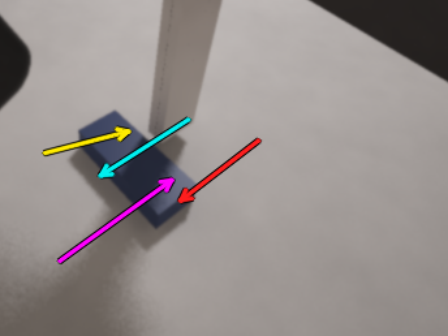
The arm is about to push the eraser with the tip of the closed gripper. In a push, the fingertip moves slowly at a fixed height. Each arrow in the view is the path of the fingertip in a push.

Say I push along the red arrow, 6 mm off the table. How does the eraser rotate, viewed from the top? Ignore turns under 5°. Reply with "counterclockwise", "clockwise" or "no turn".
clockwise
